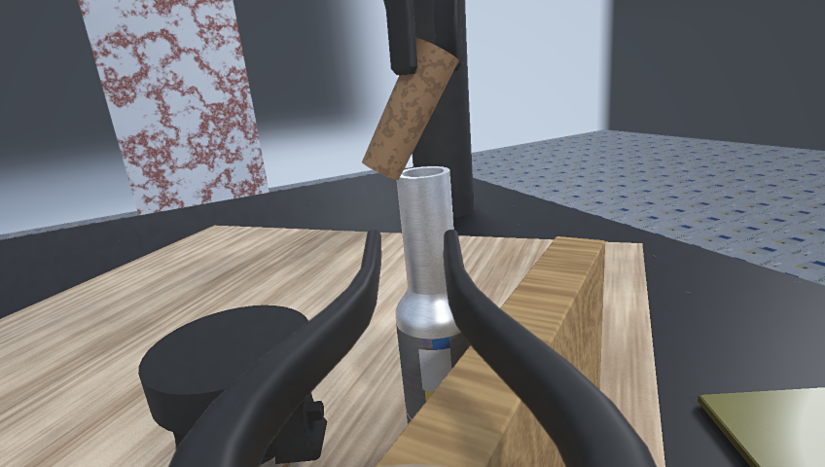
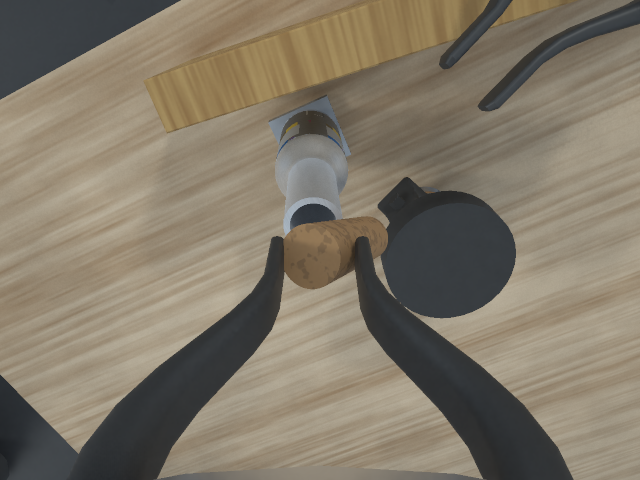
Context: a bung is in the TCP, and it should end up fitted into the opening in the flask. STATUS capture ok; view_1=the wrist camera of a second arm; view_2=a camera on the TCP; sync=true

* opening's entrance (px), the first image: (422, 172)
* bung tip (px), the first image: (380, 170)
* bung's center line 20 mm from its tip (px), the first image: (407, 112)
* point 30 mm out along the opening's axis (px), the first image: (414, 79)
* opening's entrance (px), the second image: (313, 225)
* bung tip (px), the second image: (366, 238)
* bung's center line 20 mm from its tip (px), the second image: (342, 245)
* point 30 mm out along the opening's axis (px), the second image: (315, 275)
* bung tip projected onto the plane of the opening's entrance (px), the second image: (365, 233)
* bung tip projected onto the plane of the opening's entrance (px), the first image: (381, 181)
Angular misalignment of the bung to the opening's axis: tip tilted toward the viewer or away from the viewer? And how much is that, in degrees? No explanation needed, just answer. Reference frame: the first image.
3.6° toward
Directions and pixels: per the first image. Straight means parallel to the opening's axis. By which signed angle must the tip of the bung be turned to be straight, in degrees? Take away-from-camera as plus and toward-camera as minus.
+3.6°
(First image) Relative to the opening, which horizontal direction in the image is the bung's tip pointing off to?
Left
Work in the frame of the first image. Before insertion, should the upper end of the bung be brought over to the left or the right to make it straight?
left
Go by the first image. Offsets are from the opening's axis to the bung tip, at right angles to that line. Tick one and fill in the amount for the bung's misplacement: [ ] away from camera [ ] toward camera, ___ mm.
Toward camera, 8.4 mm
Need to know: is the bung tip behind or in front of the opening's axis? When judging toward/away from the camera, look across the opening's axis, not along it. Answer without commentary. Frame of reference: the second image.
behind
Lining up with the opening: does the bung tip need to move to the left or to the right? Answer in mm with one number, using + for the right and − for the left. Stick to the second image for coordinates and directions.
-15.3
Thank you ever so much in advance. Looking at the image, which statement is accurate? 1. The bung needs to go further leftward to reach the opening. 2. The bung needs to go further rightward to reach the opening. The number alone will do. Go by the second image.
1
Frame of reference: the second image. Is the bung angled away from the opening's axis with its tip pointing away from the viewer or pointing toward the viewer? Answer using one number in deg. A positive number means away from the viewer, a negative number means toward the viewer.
22.9
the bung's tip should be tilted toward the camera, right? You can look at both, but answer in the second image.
yes
